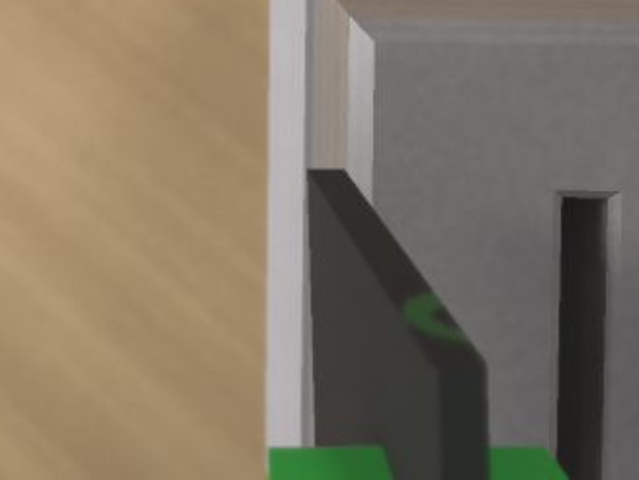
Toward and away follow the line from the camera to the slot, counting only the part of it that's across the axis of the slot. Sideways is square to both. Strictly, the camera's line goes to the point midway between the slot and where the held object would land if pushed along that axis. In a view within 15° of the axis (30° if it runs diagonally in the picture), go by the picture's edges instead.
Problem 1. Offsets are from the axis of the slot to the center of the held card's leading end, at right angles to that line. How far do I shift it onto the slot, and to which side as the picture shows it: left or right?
12 mm to the right
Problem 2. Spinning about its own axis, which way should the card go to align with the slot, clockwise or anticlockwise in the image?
It should go clockwise.
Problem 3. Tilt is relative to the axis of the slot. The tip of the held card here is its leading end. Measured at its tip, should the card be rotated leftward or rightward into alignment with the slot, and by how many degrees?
Rightward, 2°
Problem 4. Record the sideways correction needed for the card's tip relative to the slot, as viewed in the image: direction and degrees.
Right, 2°
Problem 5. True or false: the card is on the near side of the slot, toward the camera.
True
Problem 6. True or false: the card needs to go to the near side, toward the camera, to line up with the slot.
False
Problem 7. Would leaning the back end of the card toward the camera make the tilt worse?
Yes
